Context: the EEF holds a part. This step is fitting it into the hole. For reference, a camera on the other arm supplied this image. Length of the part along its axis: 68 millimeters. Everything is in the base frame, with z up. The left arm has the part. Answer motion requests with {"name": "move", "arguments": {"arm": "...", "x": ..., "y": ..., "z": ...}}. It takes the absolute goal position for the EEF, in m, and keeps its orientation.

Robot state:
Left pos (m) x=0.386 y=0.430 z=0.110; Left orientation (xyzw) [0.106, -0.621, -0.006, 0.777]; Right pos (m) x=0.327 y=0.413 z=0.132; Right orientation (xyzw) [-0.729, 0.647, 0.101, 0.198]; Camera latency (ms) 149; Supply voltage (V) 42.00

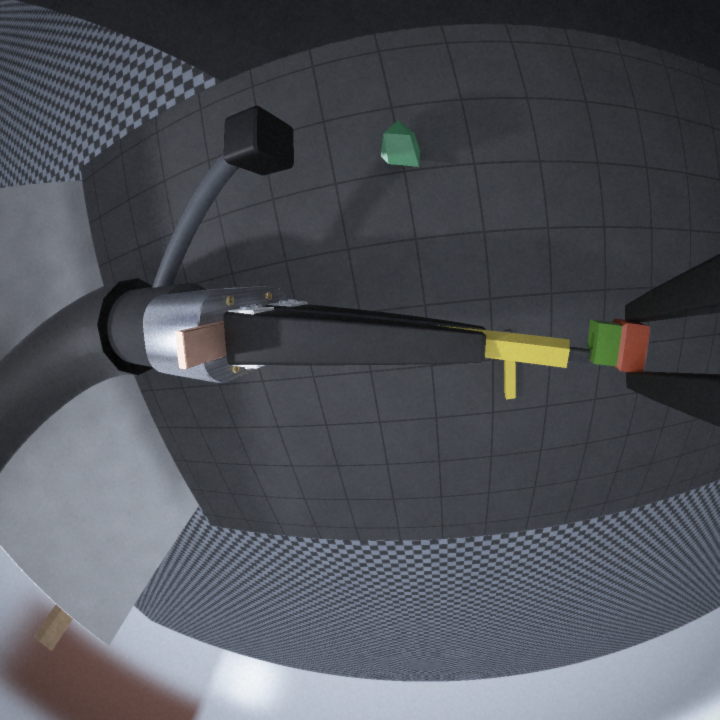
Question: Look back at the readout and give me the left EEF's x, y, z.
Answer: x=0.386 y=0.430 z=0.110
